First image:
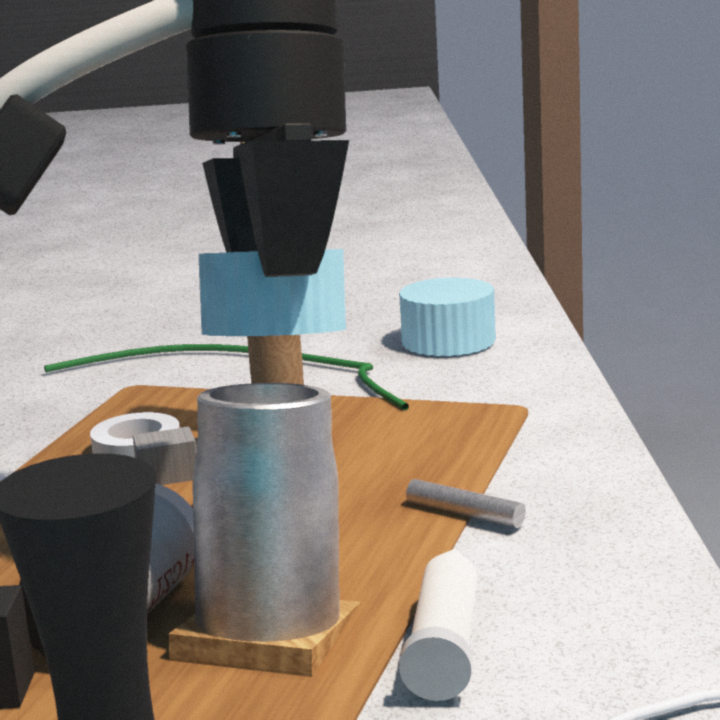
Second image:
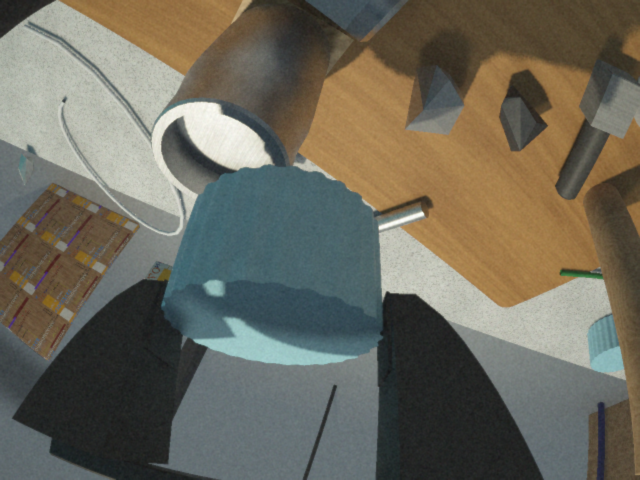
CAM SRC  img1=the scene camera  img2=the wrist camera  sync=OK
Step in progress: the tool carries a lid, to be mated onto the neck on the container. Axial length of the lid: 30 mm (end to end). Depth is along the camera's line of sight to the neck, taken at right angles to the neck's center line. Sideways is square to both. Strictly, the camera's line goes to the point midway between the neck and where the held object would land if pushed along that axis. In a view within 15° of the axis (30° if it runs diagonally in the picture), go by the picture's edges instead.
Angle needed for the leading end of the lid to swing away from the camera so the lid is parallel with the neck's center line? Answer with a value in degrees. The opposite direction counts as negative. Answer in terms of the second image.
-2.2
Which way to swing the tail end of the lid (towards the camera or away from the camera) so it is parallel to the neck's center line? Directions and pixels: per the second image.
Away
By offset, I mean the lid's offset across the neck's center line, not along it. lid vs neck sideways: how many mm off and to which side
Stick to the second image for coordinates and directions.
27 mm, right
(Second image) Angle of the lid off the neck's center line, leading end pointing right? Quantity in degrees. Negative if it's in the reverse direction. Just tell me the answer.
-4.3
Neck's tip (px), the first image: (264, 393)
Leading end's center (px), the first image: (273, 331)
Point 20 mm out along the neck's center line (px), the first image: (263, 338)
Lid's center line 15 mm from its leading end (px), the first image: (272, 291)
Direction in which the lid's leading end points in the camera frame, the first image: [0.03, 1.00, 0.07]
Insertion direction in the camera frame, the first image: [0.01, 0.99, 0.15]
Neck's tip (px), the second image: (216, 163)
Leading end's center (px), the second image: (284, 235)
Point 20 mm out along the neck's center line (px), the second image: (193, 211)
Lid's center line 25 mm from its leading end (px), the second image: (272, 316)
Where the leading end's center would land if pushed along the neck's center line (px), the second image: (296, 188)
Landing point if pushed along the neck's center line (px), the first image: (274, 381)
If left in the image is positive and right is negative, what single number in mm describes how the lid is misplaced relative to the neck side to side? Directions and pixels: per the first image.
-4 mm
